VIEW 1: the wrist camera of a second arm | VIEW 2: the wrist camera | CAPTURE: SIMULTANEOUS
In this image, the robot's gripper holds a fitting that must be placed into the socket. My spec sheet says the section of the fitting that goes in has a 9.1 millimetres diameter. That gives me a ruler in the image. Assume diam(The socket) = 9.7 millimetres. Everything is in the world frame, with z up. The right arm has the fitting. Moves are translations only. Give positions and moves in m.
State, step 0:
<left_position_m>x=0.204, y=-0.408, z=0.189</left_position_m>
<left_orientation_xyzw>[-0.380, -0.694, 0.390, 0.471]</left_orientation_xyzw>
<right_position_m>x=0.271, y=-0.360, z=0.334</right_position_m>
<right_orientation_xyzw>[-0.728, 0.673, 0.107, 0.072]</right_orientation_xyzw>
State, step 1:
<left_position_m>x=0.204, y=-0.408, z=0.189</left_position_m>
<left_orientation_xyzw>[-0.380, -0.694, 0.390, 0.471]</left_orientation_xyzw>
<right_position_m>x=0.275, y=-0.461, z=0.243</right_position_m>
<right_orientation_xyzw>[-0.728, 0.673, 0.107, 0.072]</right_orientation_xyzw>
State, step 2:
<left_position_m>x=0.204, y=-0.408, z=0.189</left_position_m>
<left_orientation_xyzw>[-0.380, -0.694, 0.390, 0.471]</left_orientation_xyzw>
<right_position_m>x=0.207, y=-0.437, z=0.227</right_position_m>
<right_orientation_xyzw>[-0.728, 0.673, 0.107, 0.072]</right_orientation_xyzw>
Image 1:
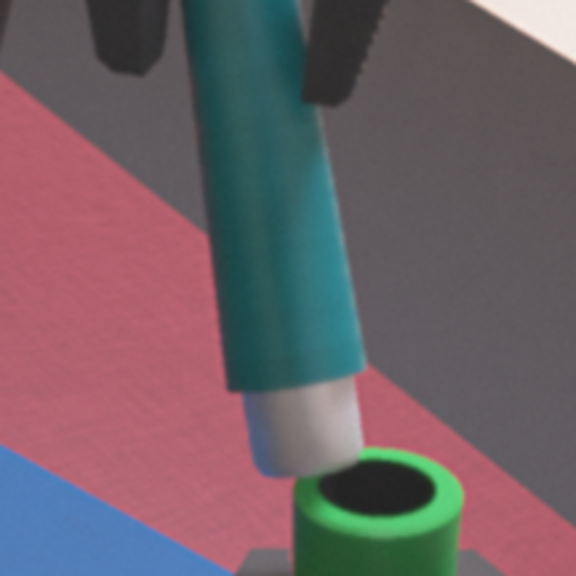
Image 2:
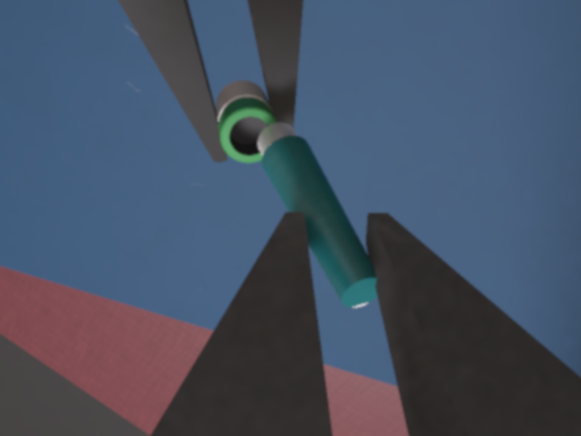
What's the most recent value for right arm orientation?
[-0.728, 0.673, 0.107, 0.072]

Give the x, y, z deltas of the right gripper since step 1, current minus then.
x=-0.068, y=0.024, z=-0.016
